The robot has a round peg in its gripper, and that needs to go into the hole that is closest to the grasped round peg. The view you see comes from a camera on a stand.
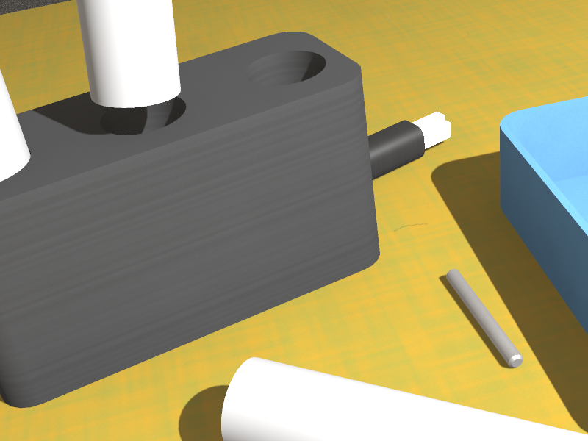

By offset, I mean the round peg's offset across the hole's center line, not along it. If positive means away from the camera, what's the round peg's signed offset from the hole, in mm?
-6.6 mm
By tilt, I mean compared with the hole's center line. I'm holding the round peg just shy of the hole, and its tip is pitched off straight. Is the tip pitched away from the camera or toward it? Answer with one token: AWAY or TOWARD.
TOWARD
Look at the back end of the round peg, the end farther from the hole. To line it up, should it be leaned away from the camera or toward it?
Toward it
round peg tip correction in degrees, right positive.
7
